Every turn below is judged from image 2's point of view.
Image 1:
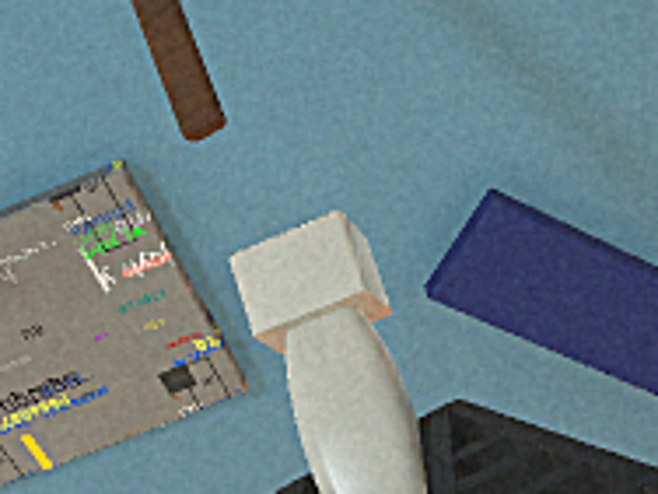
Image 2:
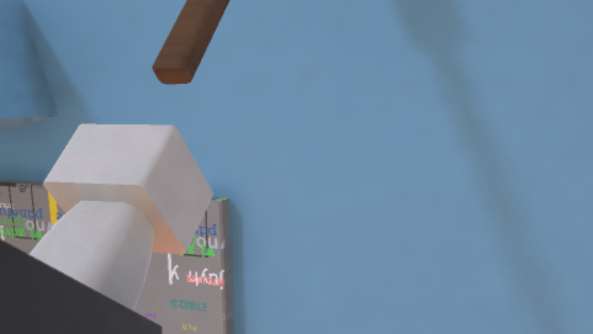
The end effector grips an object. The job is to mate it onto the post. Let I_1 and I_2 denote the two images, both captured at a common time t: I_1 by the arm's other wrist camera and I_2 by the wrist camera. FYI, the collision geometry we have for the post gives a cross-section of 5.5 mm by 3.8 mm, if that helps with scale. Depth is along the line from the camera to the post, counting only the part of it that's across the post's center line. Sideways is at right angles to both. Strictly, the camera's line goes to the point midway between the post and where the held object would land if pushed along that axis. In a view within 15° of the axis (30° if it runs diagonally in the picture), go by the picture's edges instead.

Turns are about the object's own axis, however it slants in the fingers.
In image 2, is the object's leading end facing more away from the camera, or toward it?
away

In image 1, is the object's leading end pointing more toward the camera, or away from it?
away
